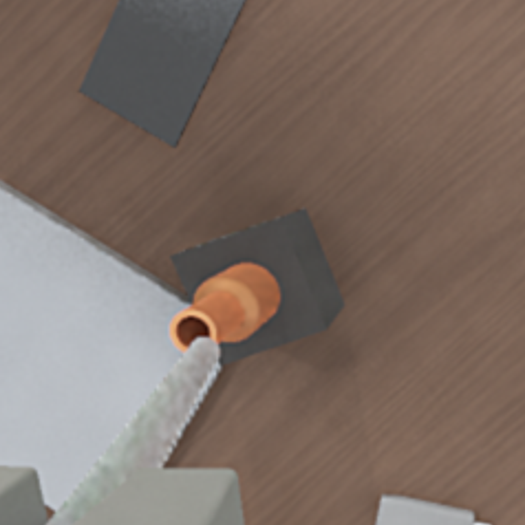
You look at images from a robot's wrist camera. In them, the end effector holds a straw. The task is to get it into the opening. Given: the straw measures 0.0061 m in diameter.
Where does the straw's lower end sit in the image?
(205, 351)

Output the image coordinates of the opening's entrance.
(193, 332)

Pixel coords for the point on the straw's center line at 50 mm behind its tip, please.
(184, 383)

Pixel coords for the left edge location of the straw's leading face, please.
(190, 351)

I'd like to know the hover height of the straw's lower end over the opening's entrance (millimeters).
11.8 mm

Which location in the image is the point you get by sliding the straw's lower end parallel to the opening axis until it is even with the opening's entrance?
(216, 342)

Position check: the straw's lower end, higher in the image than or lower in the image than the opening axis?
Lower

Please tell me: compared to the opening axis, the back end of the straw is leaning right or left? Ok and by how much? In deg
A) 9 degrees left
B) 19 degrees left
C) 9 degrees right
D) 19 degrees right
C

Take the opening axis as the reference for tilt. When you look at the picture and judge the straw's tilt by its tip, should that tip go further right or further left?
The tip should go further right.

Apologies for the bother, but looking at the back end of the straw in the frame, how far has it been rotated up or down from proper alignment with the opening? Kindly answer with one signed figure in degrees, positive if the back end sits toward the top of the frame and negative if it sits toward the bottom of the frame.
+4°

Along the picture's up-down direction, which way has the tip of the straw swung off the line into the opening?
Downward

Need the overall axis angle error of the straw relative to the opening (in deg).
9 degrees
